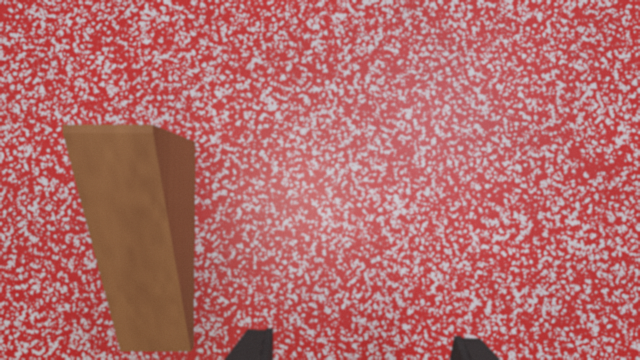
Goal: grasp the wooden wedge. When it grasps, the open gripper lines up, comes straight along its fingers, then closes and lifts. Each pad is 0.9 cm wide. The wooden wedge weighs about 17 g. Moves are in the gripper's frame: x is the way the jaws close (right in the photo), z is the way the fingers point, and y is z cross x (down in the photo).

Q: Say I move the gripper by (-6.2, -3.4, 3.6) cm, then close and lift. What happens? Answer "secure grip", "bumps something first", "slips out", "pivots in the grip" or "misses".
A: secure grip
